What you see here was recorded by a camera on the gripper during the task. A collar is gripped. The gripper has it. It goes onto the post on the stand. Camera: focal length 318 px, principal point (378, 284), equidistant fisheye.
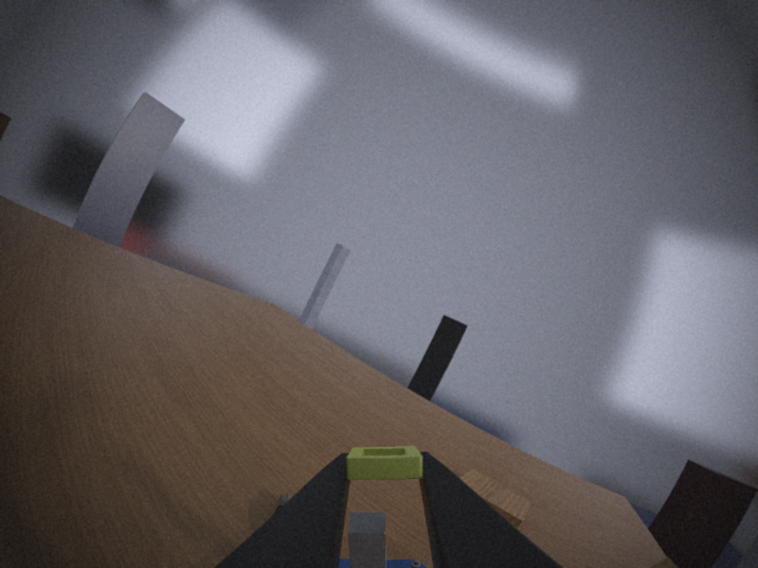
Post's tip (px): (367, 522)
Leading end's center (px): (384, 471)
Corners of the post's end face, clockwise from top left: (351, 512), (385, 512), (385, 533), (347, 532)
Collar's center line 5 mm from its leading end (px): (384, 459)
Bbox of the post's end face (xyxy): [347, 512, 385, 533]
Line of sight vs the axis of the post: 51°
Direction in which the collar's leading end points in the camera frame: [0.02, 0.94, -0.35]
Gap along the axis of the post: 24.6 mm
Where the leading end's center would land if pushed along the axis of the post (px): (385, 521)
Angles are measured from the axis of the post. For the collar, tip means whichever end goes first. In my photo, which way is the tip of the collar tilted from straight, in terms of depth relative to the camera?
Toward the camera
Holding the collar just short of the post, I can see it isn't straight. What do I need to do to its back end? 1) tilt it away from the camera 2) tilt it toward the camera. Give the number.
2
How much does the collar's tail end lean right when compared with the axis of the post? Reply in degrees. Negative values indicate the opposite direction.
0
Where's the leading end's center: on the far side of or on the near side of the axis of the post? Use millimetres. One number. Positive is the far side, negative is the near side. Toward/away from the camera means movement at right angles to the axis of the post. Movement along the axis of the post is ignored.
0.0
